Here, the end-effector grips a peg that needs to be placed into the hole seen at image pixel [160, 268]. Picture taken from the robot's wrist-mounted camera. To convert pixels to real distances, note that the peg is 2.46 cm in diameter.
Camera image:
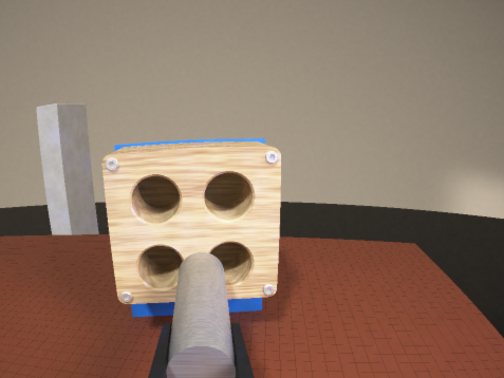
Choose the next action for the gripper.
Swing the peg's tail end 3° right, pivoting on its leading end. Move the peg 23 mm left and 3 mm to the far side. Then guide it straight in.

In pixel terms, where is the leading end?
(201, 273)

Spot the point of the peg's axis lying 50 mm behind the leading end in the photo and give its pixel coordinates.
(201, 322)

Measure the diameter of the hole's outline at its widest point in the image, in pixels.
46 px

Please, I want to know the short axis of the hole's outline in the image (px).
42 px

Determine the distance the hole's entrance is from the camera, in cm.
21.9 cm

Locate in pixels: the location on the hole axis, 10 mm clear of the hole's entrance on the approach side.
(159, 275)

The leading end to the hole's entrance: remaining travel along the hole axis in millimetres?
13 mm

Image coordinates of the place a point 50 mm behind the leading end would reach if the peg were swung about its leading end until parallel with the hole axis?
(206, 319)

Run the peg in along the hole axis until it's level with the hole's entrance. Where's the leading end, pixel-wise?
(200, 264)

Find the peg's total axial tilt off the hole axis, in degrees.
3°
